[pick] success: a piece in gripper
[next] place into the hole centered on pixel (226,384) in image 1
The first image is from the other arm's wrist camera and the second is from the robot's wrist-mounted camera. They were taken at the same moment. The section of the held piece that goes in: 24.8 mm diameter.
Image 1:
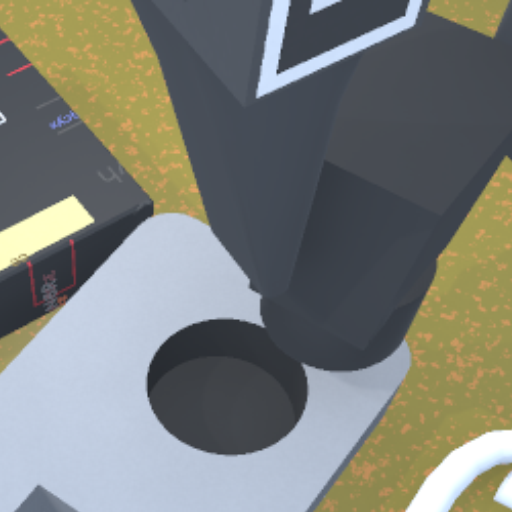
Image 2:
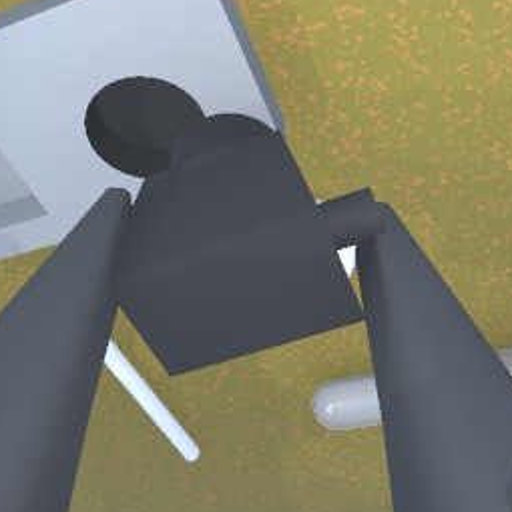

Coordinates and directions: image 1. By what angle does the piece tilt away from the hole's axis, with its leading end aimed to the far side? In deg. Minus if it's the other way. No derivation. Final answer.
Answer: -6
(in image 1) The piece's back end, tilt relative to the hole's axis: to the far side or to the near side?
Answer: far side
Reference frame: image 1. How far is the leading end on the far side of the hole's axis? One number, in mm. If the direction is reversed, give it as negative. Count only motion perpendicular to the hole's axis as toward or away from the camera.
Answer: 12.9
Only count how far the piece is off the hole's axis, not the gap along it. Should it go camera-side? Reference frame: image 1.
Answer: Yes.
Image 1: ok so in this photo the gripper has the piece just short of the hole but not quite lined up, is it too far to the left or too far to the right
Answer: too far to the right
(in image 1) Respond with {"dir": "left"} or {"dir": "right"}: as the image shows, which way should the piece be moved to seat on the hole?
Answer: {"dir": "left"}
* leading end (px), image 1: (331, 317)
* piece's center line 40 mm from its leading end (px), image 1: (413, 98)
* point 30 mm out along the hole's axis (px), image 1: (252, 267)
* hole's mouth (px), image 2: (146, 130)
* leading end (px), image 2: (228, 160)
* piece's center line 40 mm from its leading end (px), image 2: (237, 299)
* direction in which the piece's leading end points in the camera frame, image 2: [-0.02, -0.51, 0.86]
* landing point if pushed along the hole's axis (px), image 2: (229, 139)
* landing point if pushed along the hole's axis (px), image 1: (320, 345)
